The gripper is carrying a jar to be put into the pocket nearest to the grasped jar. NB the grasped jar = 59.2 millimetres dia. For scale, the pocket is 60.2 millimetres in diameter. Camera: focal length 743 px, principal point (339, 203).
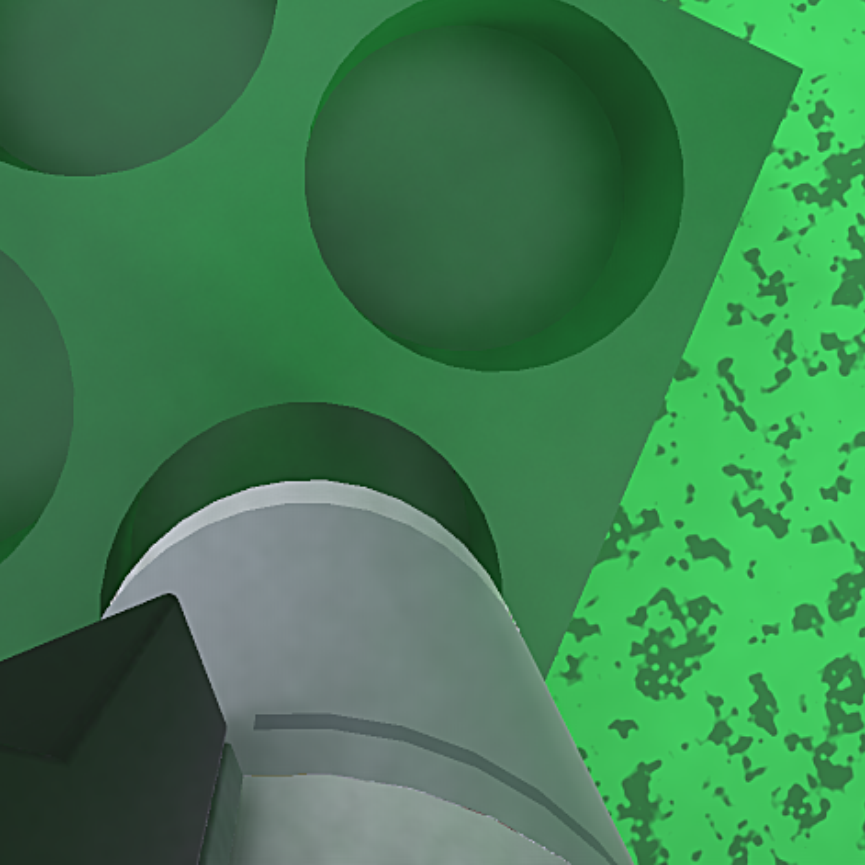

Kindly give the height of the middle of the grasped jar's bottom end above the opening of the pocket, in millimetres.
9.8
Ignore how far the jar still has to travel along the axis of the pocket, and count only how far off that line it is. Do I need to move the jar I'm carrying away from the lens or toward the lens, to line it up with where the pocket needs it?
I need to move it toward the lens.
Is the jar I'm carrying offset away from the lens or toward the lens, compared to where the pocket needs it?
It's offset away from the lens.
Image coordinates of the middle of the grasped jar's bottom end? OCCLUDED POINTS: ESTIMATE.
(308, 696)
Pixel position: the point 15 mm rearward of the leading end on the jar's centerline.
(305, 776)
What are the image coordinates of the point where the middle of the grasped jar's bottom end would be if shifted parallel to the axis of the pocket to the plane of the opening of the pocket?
(306, 656)
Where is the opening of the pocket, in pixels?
(304, 605)
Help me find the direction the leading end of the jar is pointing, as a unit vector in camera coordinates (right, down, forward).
[-0.02, 0.05, 1.00]
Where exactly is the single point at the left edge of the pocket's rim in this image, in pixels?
(100, 620)
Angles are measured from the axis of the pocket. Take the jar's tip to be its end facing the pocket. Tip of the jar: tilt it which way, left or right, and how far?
3° to the left
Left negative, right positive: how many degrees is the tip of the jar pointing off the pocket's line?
3°
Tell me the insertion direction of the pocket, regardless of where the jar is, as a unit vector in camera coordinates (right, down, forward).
[-0.07, 0.05, 1.00]
